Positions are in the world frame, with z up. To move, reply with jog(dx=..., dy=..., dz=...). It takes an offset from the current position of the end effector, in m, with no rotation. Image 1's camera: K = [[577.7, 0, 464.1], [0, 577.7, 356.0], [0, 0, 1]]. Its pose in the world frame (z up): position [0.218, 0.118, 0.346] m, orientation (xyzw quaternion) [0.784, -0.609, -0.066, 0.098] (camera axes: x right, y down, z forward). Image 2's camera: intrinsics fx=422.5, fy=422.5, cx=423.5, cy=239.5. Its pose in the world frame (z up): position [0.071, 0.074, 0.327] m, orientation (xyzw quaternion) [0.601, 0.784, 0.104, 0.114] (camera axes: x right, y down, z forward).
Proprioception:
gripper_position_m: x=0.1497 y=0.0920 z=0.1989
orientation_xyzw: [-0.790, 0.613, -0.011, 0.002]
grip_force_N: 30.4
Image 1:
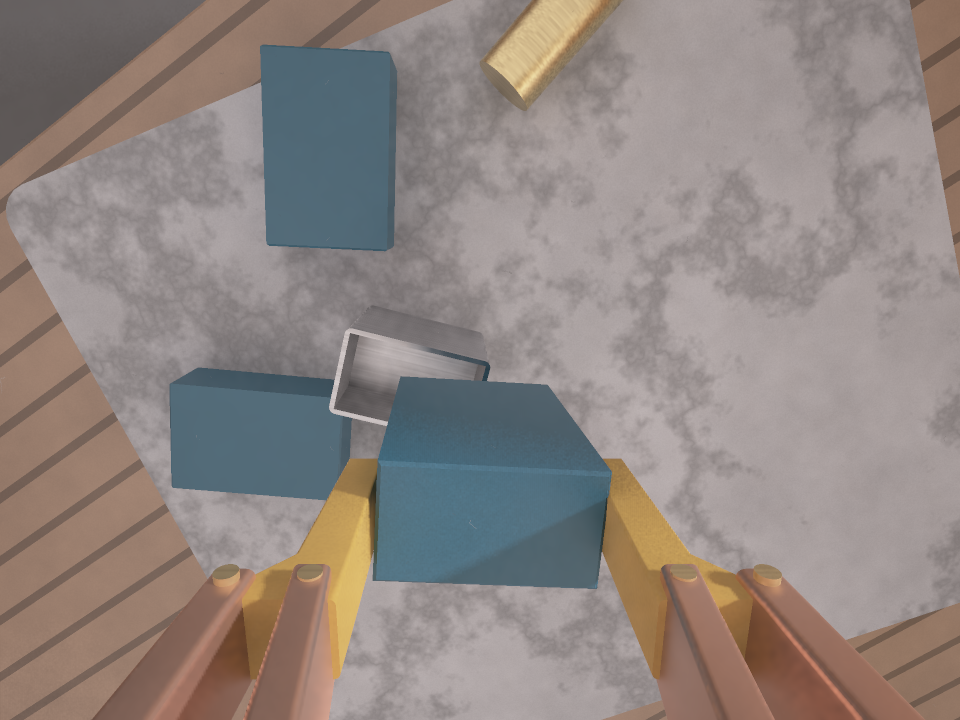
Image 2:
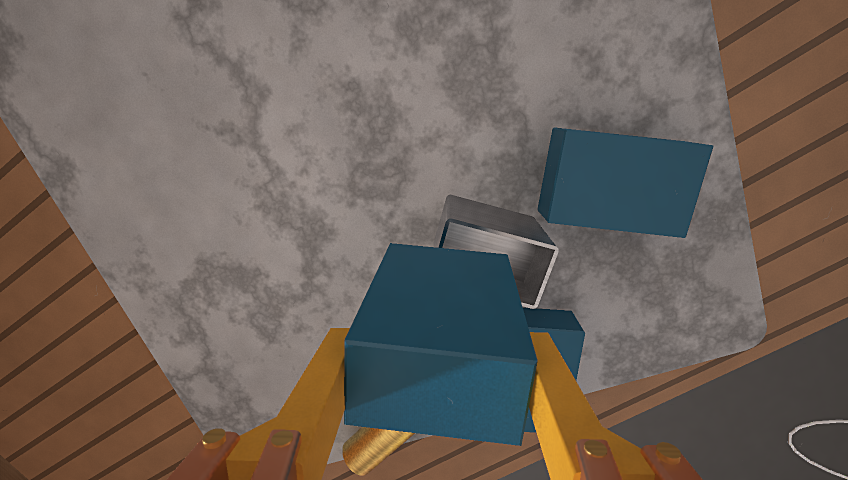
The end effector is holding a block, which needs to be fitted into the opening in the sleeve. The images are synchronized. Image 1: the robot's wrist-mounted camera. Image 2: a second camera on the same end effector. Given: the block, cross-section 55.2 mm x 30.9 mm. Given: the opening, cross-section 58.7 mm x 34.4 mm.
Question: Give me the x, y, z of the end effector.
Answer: x=0.1497 y=0.0920 z=0.1989
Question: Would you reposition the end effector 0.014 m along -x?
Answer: jog(dx=-0.0140, dy=0.0000, dz=0.0000)
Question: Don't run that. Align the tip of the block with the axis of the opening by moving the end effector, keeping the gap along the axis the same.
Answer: jog(dx=-0.0027, dy=0.0260, dz=0.0000)
